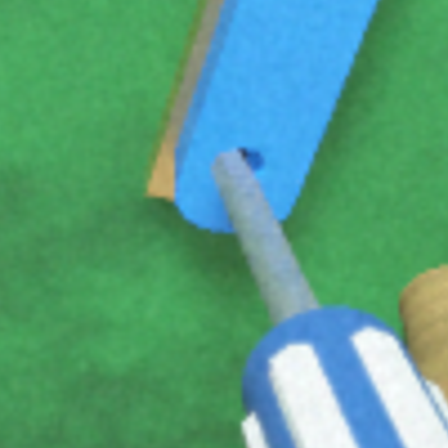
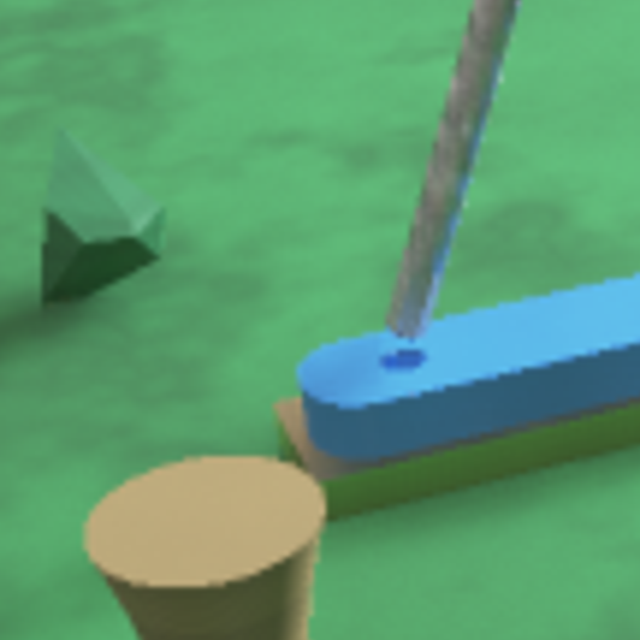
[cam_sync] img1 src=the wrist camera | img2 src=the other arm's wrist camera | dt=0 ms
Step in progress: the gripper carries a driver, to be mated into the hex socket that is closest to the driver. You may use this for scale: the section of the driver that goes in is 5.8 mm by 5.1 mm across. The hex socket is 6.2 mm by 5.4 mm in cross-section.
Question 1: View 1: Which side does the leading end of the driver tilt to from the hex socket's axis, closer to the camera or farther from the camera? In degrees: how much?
19° farther
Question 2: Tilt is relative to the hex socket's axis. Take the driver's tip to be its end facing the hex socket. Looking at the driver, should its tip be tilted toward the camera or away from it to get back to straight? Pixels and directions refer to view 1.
toward
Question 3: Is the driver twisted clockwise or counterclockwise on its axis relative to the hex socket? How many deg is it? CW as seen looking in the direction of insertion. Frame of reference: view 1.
Hard to tell from this view: somewhere between 15° clockwise and 21° counterclockwise. A closer look or another angle would help.
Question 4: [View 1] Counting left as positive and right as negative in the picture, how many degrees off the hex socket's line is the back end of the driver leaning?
-8°
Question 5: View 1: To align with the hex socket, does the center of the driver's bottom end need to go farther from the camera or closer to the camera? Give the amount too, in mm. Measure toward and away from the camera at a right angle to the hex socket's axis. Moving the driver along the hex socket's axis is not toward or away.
2.2 mm farther
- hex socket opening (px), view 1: (244, 164)
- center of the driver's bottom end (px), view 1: (228, 166)
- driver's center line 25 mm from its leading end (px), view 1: (258, 233)
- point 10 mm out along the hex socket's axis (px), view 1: (248, 210)
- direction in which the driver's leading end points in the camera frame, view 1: [-0.06, -0.37, 0.93]
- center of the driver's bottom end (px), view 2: (404, 331)
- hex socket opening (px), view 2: (403, 359)
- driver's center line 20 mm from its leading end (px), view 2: (442, 195)
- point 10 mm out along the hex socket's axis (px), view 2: (395, 293)
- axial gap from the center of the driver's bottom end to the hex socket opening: 2.5 mm
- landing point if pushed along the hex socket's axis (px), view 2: (406, 348)
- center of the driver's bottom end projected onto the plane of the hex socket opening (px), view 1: (228, 155)
